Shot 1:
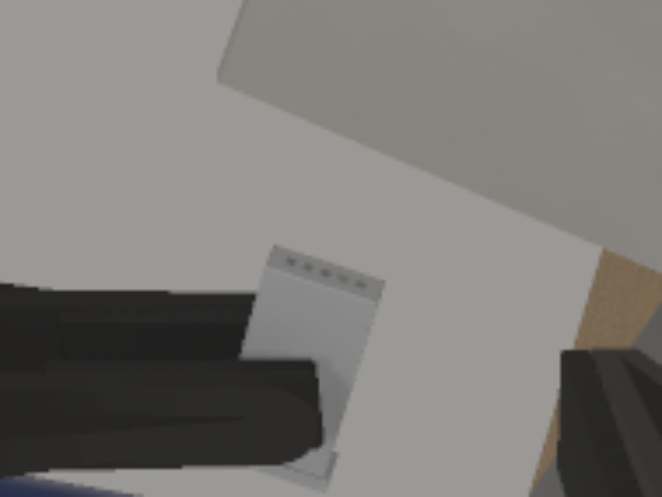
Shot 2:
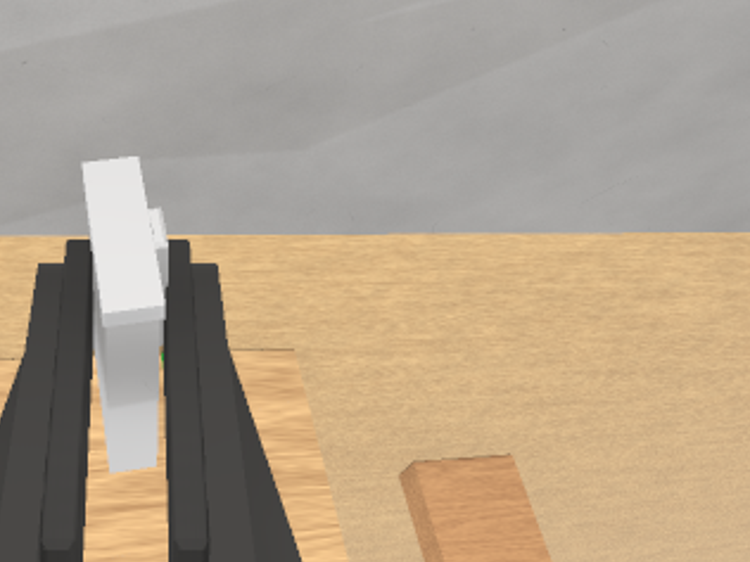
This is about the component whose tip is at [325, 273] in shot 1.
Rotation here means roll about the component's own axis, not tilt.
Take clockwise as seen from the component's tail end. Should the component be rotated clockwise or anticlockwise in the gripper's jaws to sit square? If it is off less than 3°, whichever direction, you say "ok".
clockwise

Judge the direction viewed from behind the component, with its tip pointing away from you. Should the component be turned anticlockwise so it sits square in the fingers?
no
